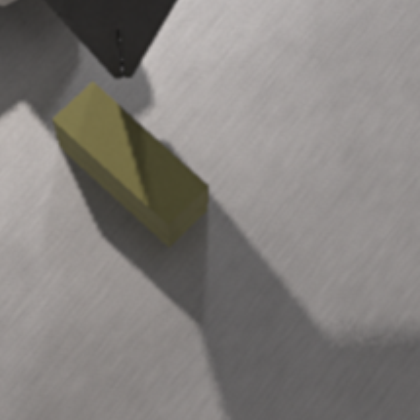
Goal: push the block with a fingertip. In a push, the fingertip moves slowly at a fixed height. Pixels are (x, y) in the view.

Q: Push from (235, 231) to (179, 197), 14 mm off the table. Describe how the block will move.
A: It slides along with almost no turn.
